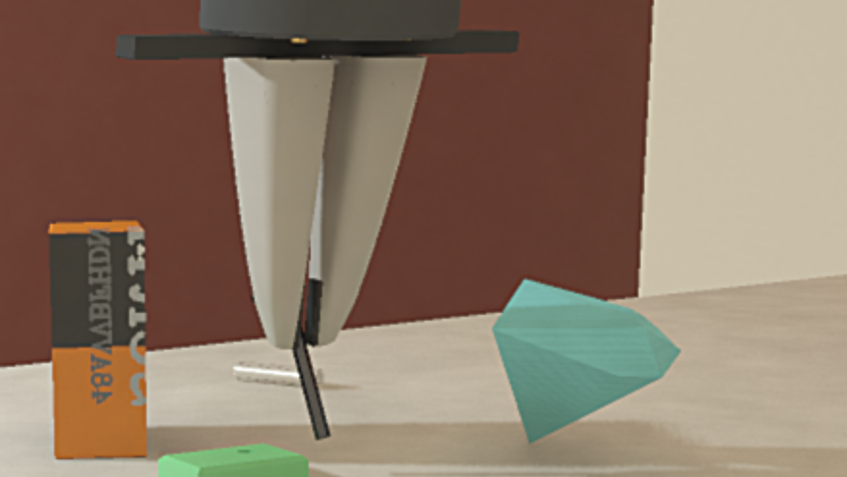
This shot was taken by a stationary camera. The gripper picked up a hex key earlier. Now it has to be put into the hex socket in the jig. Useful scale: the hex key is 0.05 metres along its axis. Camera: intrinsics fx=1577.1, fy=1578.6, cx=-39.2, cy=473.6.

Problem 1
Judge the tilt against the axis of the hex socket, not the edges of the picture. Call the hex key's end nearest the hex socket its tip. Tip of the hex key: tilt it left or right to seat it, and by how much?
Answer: Left by 15°
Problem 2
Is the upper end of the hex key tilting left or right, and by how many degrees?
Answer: Left, 15 degrees
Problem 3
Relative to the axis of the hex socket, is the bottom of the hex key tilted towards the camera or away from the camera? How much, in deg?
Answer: towards, 12°
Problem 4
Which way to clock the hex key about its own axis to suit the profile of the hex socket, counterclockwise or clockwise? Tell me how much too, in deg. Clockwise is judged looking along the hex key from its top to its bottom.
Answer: Hard to tell from this view: somewhere between 24° clockwise and 33° counterclockwise. I'd look again from closer, or from another side.
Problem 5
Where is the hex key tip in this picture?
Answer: [323, 438]
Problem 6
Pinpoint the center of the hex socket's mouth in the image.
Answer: [245, 451]
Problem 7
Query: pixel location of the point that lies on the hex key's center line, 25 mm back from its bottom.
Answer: [302, 358]
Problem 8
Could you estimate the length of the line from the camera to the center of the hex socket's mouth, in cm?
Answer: 48.3 cm
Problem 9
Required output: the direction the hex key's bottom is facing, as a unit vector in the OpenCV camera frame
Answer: [0.25, 0.97, -0.04]
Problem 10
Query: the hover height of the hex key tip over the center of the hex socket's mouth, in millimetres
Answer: 3.1 mm
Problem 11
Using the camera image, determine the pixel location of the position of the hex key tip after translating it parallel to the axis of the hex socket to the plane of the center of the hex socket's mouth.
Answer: [323, 449]
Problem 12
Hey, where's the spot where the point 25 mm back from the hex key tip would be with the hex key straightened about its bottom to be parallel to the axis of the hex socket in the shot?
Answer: [324, 356]
